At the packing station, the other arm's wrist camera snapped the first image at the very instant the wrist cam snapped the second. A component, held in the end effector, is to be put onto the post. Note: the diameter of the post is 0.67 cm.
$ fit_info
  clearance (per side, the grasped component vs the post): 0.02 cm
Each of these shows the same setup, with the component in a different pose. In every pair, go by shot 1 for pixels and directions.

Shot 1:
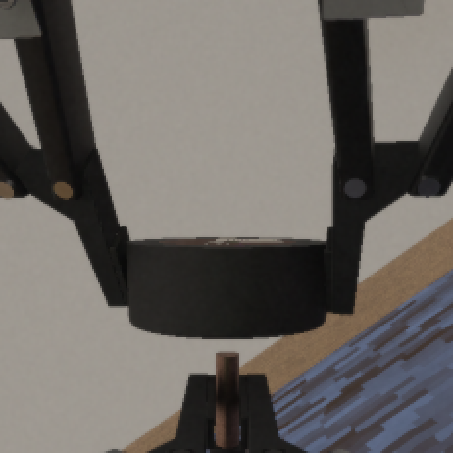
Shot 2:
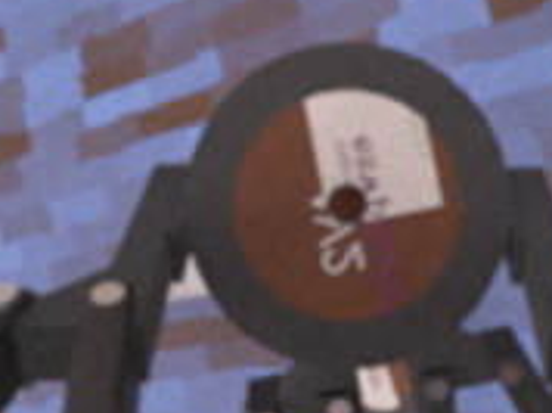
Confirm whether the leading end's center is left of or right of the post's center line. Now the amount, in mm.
0.0 mm

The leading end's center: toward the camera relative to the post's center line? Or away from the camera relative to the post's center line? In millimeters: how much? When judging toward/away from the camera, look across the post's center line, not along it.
0.0 mm
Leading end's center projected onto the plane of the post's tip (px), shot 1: [227, 354]

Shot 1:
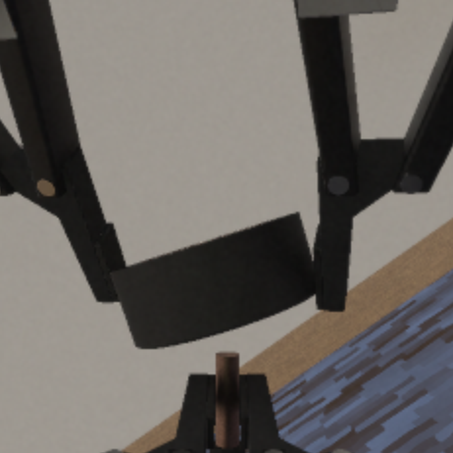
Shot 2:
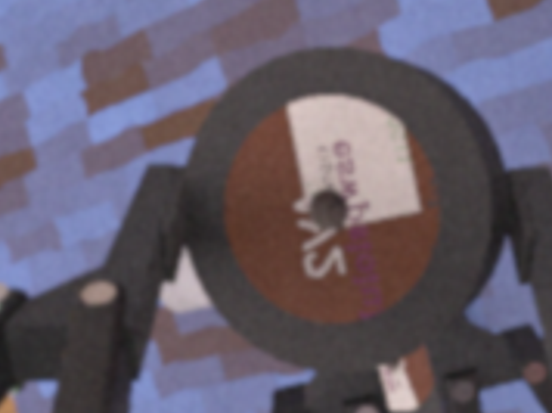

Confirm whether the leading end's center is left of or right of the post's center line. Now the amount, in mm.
0.1 mm right

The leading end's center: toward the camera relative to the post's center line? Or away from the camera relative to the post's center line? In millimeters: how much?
1.7 mm away
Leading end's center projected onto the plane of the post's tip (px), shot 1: [227, 353]

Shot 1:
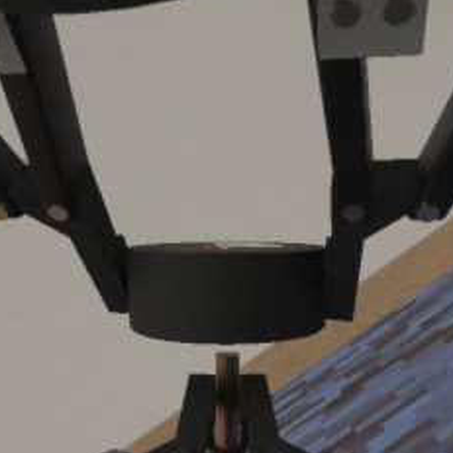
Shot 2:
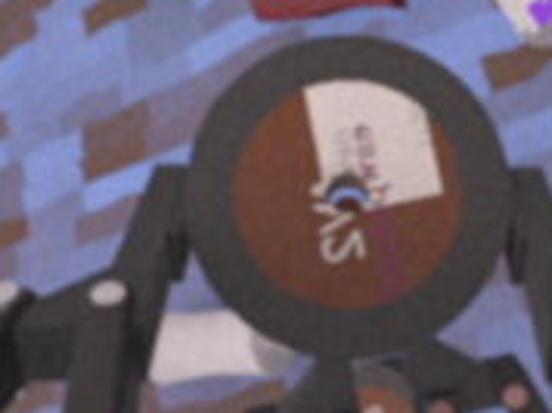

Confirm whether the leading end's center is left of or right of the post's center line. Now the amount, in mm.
0.0 mm

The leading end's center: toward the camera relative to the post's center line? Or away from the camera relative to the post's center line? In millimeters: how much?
0.0 mm
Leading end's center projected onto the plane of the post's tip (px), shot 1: [227, 354]

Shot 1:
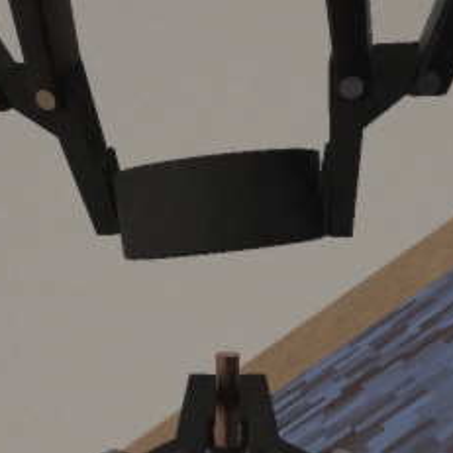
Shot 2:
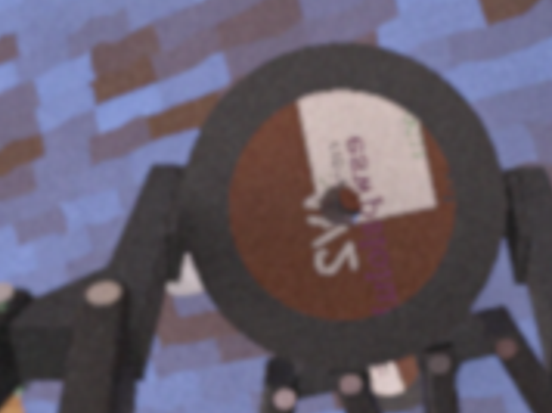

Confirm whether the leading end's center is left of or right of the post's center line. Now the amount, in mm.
0.7 mm left

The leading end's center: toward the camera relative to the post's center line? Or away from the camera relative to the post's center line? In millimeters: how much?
1.5 mm toward
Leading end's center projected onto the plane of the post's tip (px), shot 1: [225, 355]

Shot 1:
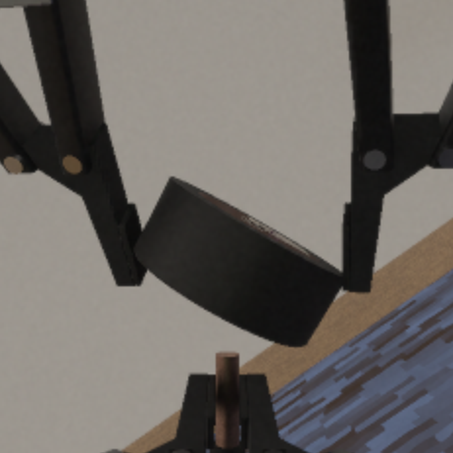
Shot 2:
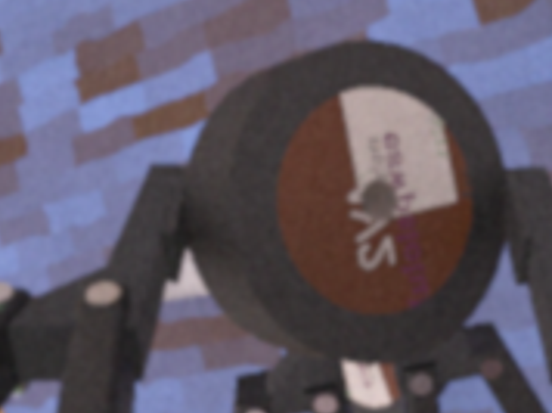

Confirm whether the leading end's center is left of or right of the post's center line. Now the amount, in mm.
1.8 mm left

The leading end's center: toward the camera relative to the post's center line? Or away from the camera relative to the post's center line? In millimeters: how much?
0.3 mm away
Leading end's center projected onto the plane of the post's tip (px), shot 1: [221, 354]
